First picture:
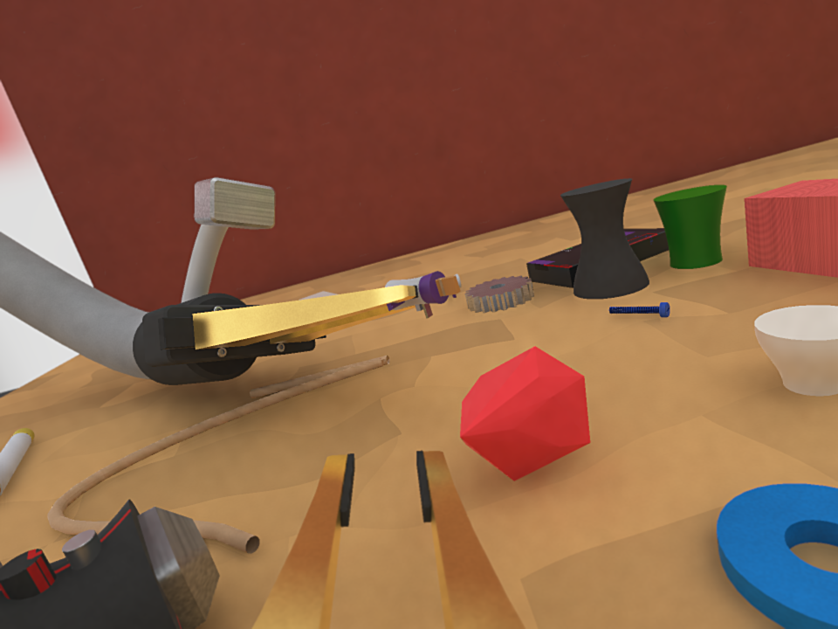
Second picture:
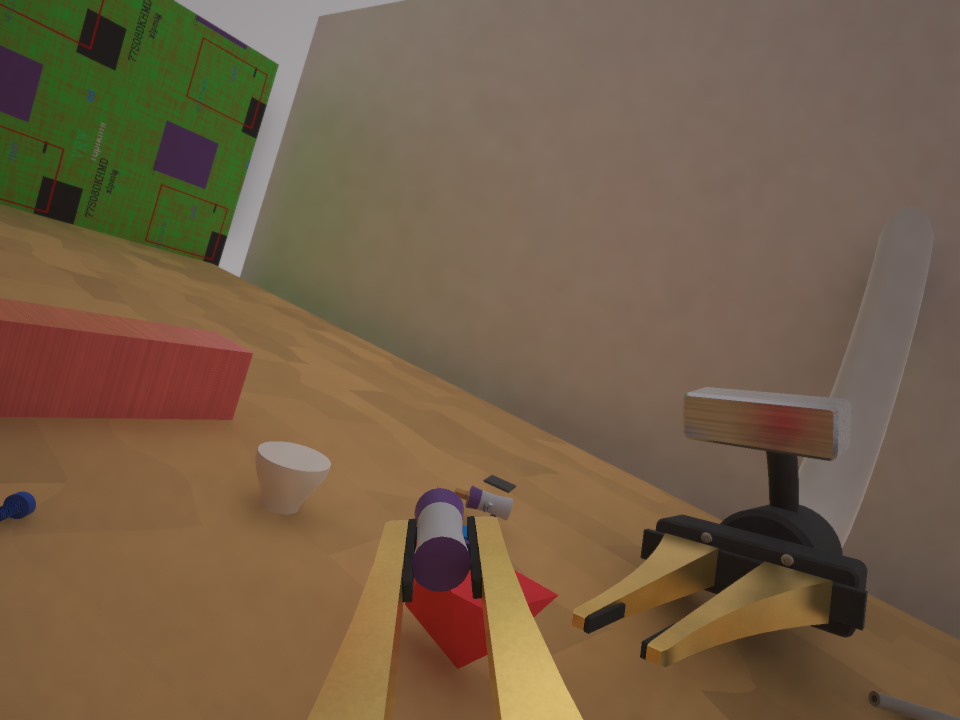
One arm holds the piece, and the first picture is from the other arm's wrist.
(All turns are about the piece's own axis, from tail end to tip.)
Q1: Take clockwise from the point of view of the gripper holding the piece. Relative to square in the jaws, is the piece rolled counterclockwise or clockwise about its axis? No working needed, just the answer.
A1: Clockwise
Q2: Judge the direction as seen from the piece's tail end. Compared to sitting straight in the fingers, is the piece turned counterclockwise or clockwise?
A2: Clockwise
